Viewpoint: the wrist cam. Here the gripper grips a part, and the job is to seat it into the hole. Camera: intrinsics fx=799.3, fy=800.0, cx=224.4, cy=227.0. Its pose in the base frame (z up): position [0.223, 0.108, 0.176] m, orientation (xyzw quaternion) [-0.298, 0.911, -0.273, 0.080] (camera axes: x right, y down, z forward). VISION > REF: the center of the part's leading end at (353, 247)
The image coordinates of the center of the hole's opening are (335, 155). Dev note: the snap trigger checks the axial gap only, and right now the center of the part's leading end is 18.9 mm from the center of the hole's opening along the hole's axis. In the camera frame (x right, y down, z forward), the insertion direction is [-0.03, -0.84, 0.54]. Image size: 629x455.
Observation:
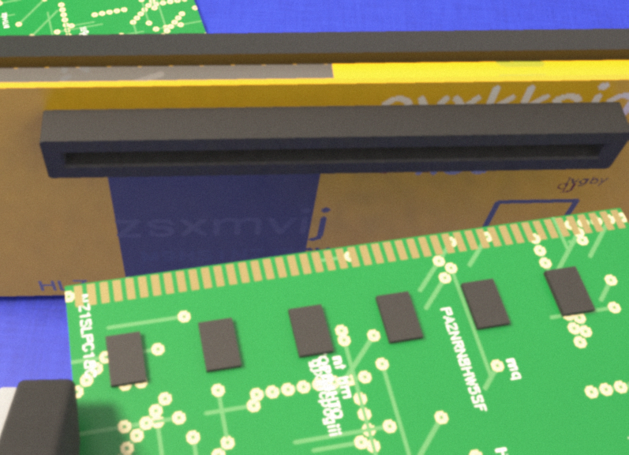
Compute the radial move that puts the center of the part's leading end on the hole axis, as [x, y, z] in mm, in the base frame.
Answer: [0.6, 0.5, 0.0]
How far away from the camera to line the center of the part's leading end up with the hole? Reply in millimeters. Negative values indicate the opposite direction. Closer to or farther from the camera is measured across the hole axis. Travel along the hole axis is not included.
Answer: -0.2
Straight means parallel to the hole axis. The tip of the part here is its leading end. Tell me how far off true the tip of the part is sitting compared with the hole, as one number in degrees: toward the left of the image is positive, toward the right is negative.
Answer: 8°
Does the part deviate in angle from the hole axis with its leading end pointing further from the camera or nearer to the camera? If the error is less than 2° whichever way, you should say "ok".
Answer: nearer
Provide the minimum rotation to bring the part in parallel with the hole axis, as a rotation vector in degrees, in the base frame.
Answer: [1, 1, -8]
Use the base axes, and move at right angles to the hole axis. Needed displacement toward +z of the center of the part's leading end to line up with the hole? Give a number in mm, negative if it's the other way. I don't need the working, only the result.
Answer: 0.0
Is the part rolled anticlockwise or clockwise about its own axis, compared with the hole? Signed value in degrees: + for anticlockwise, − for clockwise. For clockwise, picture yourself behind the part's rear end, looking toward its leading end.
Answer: -1
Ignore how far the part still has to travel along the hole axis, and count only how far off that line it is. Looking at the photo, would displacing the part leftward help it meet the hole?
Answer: Yes
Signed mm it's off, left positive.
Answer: -0.8 mm
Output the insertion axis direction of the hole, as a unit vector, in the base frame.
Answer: [0.61, -0.79, 0.00]
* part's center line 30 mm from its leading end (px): (407, 425)
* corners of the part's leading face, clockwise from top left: (79, 283), (607, 208), (602, 214), (81, 288)
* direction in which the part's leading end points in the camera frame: [-0.18, -0.84, 0.51]
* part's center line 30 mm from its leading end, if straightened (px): (378, 426)
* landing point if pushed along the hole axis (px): (340, 155)
